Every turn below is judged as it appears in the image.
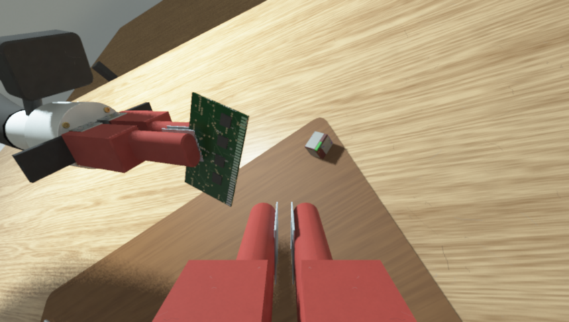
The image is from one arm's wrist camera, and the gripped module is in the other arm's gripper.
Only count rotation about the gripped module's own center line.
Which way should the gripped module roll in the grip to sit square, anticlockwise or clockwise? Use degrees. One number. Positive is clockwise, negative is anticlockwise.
-7
